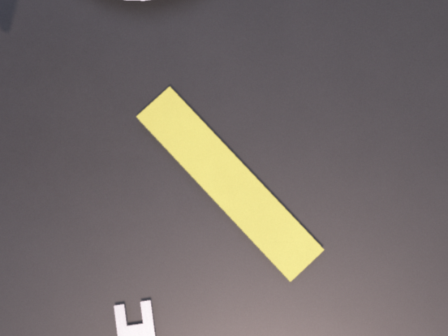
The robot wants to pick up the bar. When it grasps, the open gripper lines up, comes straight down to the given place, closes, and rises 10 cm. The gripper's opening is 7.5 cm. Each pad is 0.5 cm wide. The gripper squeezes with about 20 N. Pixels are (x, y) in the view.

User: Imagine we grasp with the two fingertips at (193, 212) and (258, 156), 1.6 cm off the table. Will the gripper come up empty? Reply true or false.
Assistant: true
